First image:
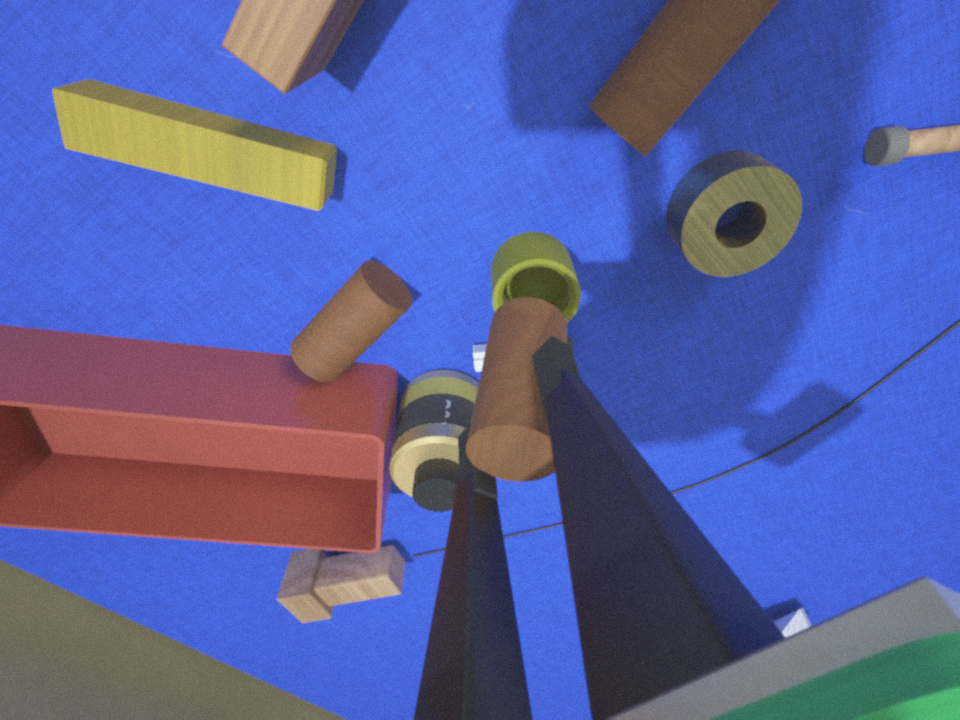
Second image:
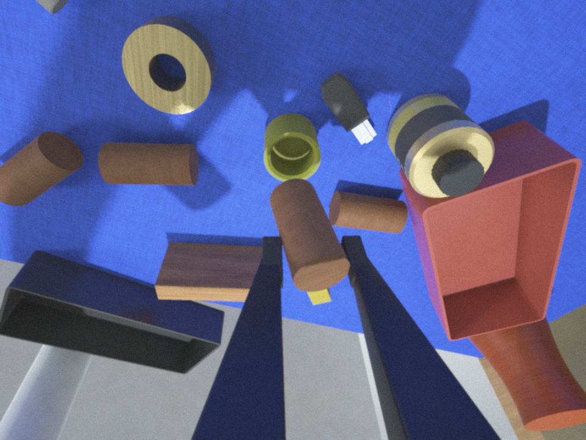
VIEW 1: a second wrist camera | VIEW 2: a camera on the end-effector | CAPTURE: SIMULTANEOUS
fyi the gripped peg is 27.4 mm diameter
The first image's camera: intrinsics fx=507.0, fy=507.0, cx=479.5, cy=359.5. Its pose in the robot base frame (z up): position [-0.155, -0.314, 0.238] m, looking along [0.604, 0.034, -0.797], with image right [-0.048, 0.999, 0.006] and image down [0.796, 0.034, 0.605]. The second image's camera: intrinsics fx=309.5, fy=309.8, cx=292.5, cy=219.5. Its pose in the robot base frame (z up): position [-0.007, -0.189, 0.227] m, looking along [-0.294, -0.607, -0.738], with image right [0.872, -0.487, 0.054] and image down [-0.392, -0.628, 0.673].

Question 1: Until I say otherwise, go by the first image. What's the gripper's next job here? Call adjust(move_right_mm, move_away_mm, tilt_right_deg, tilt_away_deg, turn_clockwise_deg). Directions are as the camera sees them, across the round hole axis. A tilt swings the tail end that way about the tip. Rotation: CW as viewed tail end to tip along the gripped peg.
adjust(4.8, 6.5, 10, -6, 0)
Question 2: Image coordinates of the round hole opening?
(536, 299)
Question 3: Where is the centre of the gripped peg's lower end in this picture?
(528, 327)
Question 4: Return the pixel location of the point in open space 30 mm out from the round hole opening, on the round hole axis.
(544, 341)
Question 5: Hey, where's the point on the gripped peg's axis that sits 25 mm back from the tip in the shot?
(522, 378)
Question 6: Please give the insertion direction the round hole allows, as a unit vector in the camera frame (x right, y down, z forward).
[-0.01, -0.60, 0.80]
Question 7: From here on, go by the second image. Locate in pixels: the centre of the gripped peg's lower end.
(292, 197)
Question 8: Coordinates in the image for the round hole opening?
(292, 158)
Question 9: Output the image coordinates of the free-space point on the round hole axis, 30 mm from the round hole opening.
(295, 187)
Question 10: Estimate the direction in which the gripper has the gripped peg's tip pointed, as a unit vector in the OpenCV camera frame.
[-0.25, -0.69, 0.68]
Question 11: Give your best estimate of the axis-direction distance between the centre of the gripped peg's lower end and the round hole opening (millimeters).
29
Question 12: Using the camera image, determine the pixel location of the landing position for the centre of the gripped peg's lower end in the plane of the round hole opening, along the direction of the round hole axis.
(290, 169)
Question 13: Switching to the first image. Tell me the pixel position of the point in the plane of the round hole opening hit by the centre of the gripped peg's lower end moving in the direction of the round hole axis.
(522, 287)
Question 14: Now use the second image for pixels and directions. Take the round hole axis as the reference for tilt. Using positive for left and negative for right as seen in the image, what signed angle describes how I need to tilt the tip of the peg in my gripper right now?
-10.8°
